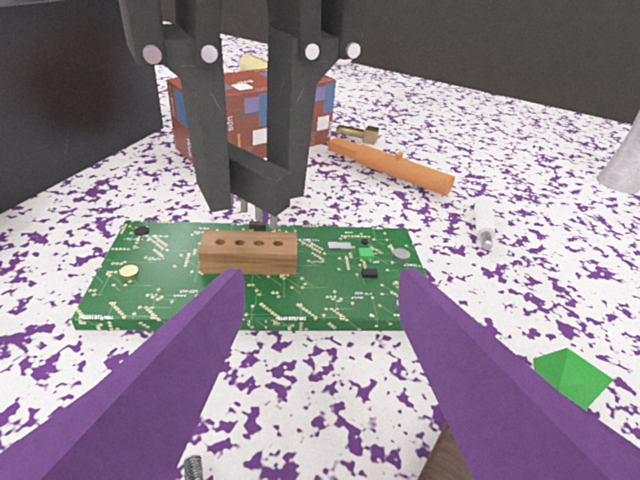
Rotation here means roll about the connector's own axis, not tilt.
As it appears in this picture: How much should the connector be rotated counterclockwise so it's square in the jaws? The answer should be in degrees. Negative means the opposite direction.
-29
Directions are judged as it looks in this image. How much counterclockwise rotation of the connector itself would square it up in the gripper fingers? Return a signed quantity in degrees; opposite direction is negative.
-29
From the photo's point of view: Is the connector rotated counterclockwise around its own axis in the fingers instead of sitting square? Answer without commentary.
Yes
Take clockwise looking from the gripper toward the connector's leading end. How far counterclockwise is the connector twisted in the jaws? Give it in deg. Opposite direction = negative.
+29
